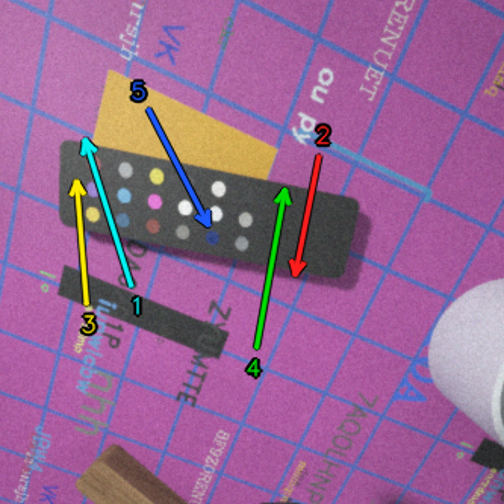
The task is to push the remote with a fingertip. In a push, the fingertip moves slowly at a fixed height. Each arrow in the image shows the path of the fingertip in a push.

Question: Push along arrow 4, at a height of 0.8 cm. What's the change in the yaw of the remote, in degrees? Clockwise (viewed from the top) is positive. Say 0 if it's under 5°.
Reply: -28
